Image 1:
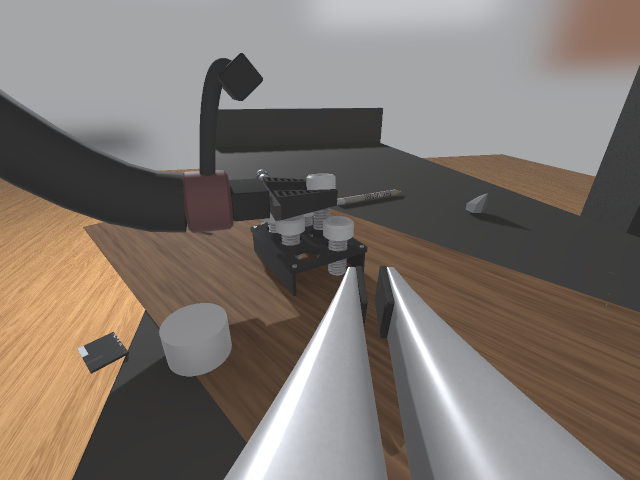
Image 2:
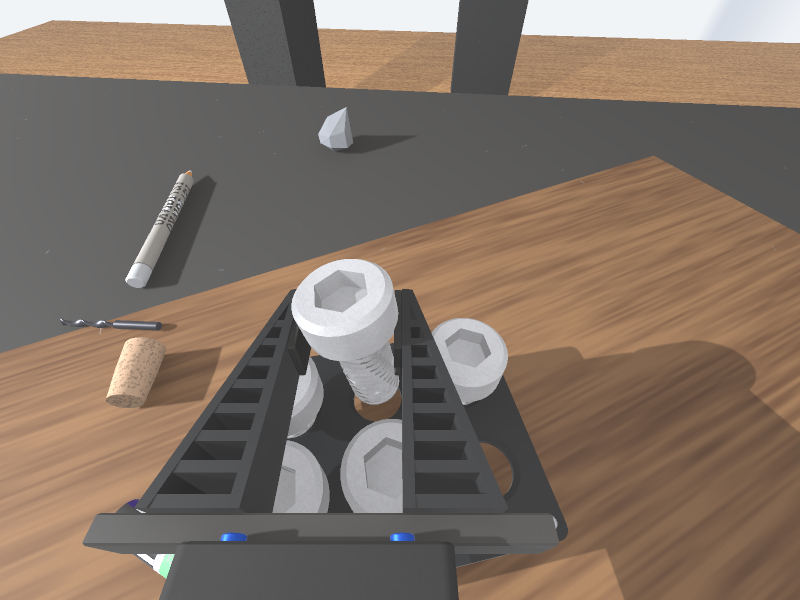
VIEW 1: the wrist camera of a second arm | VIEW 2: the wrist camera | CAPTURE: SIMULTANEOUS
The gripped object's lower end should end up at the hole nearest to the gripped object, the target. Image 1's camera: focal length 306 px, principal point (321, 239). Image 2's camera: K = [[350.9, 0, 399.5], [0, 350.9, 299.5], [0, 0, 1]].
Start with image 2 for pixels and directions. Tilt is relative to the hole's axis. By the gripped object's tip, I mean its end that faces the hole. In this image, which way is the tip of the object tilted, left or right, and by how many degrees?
Right, 8 degrees
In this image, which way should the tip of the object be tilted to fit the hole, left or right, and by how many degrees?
Left, 8 degrees
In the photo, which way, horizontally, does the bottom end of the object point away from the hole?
Right
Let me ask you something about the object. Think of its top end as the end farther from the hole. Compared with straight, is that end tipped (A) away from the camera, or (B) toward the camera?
A
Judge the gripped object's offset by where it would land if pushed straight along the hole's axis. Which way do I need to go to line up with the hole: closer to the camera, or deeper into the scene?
Closer to the camera.
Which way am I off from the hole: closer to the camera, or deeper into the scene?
Deeper into the scene.
